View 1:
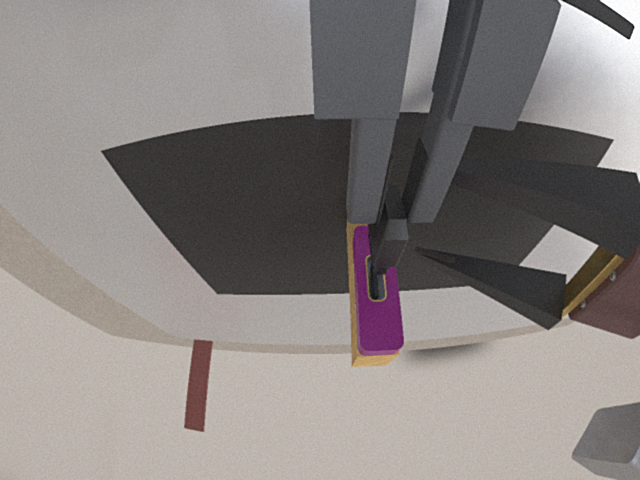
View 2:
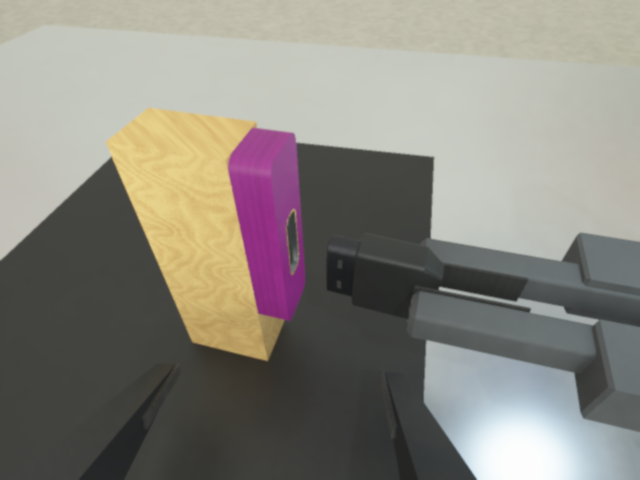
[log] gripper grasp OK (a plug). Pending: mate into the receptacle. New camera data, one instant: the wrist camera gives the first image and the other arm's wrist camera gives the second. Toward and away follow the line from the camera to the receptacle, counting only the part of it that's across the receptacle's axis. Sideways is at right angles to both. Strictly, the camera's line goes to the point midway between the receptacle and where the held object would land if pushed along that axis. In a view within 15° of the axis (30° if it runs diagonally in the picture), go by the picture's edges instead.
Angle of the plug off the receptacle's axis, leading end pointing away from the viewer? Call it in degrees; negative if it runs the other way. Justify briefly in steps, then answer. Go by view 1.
If it were straight, the plug would be seen about 32° from end-on
It's seen about 34° from end-on
Its tail end leans 34 - 32 = 2° away from the viewer, so its leading end points toward the viewer
=> -2
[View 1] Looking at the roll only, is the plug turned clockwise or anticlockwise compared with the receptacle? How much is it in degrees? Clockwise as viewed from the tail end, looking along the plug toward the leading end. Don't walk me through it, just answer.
Anticlockwise, 2°
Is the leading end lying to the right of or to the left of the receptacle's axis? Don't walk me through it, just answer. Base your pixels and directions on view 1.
Left
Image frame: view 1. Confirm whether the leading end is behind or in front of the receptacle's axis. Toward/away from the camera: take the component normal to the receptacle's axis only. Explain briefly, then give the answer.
View 1: leading end at (377,252), receptacle at (375,277)
View 2: leading end at (329,263), receptacle at (293,243)
Let g be the gap along the axis, d the offset away from view 1's camera, and s the offset to the right in view 1
s ≈ -2.7 mm
In view 1 it looks 11.5 mm out along the axis: 0.46 g + 0.89 d + 0.02 s = 11.5
In view 2 it looks 13.6 mm out along the axis: 0.96 g + 0.12 d - 0.24 s = 13.6
Solving: g = 12.7 mm, d = 6.4 mm
=> Behind
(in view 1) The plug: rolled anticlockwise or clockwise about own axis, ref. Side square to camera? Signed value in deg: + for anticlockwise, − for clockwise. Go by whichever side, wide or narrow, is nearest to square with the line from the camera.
23
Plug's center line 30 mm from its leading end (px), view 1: (390,212)
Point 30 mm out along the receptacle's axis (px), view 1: (385,245)
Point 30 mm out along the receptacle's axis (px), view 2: (381,259)
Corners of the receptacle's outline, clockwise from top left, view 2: (294,207), (298,260), (291,276), (286,222)
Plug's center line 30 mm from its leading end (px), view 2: (416,284)
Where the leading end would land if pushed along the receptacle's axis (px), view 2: (294,256)
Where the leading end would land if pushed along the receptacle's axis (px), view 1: (374,264)
